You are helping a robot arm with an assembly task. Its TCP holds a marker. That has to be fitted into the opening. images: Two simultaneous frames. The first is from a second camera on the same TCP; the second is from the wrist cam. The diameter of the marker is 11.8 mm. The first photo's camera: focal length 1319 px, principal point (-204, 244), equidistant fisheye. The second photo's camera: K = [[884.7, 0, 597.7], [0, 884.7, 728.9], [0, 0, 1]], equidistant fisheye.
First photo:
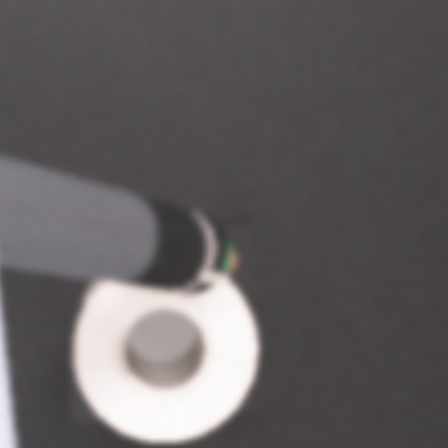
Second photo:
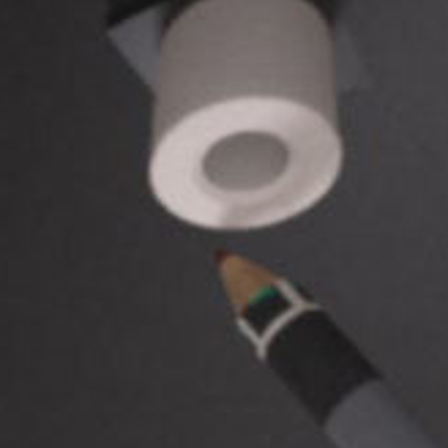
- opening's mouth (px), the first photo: (165, 351)
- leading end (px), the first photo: (235, 264)
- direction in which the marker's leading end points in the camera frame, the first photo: [0.67, 0.10, 0.73]
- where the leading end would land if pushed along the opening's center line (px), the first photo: (234, 262)
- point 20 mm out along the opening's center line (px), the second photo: (250, 267)
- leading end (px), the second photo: (217, 250)
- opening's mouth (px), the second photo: (245, 168)
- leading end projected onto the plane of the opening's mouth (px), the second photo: (217, 242)

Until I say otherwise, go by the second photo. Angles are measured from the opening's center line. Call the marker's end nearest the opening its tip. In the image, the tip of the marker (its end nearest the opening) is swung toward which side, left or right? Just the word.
left

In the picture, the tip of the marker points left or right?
left
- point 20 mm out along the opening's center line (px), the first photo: (169, 375)
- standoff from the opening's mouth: 1.9 mm

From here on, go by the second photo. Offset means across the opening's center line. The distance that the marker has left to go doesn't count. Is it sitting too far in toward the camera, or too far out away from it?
Too far out away from it

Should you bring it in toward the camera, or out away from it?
In toward the camera

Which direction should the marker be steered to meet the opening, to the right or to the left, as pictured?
It should be steered to the right.
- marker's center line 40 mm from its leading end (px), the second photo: (362, 413)
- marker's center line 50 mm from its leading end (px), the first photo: (71, 227)
